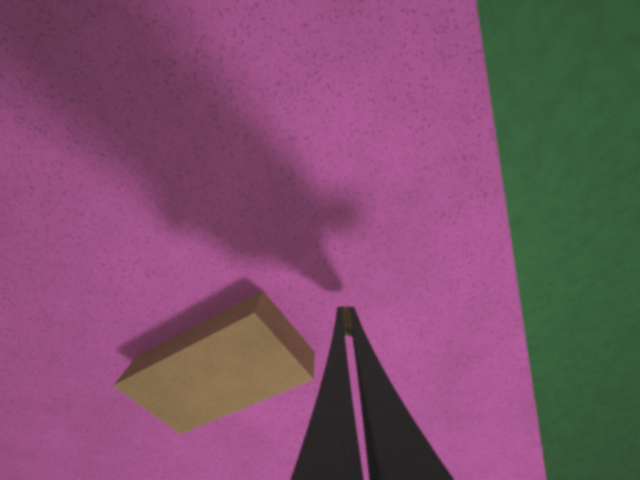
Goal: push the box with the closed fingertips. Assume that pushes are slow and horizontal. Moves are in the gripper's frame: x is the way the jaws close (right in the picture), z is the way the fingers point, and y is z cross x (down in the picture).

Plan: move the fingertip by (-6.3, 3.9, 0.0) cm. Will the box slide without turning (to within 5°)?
Yes.

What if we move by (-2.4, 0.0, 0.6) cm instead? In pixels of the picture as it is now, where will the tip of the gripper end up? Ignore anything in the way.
(306, 303)
